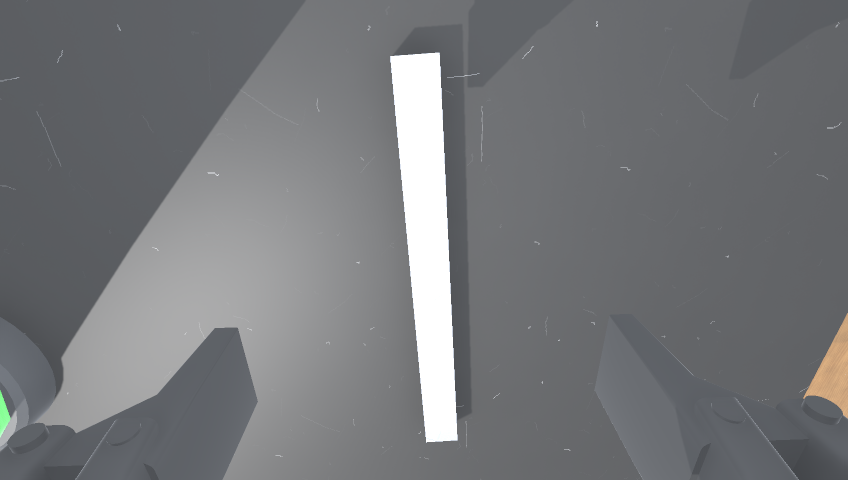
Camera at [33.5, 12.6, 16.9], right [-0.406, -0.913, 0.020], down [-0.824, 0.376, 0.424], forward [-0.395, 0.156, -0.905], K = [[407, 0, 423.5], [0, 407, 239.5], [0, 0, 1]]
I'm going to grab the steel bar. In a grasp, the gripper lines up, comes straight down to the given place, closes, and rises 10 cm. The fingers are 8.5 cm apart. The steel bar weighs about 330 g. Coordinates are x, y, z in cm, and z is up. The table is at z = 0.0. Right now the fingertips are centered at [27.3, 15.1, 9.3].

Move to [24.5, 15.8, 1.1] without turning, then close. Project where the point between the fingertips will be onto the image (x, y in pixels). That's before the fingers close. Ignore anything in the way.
[433, 283]

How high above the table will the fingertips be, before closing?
1.1 cm

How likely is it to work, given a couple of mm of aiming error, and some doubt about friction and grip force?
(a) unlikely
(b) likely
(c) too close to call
c

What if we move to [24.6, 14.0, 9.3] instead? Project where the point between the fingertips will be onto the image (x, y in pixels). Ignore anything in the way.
[507, 419]

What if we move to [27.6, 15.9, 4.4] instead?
[399, 264]
